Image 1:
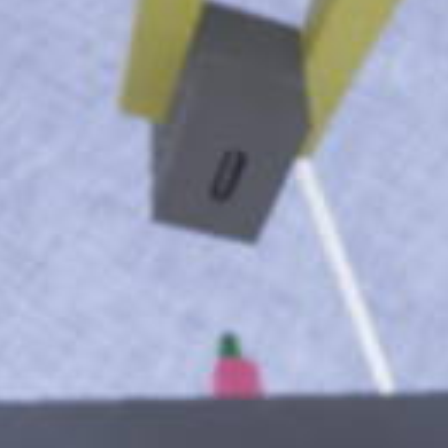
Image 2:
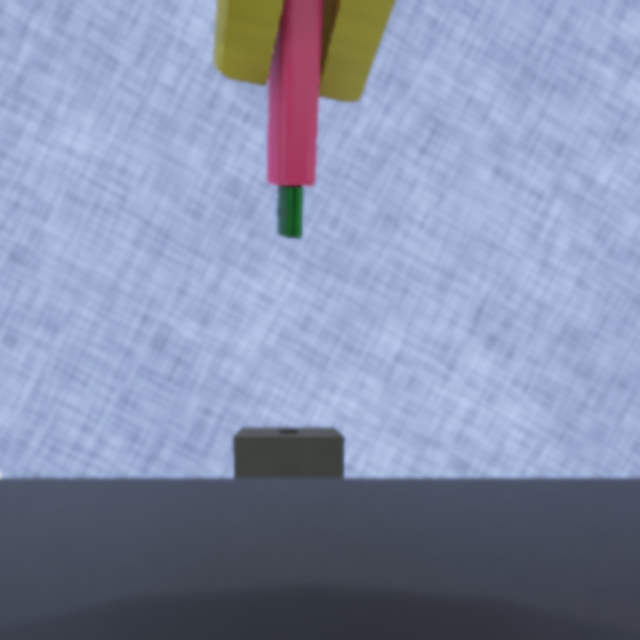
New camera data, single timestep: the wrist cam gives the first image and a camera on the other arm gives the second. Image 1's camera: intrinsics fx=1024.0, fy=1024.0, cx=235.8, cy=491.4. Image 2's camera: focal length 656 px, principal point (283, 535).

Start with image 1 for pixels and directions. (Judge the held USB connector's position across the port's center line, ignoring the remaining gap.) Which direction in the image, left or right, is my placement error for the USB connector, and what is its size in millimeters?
Left, 1.4 mm
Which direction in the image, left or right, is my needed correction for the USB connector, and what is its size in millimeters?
Right, 1.4 mm
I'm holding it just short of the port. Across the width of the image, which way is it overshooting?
To the left.
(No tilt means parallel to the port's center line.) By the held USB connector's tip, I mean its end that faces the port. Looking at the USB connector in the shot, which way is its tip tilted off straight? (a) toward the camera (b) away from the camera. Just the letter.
b
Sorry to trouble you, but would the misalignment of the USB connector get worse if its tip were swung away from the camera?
Yes
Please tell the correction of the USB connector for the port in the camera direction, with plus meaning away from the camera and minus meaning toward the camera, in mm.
-3.5 mm
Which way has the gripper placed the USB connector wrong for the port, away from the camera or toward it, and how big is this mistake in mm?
Away from the camera, 3.5 mm.
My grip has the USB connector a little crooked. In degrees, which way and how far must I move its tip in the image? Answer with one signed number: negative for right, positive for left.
-4°
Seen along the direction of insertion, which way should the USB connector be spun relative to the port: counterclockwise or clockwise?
It should be spun clockwise.
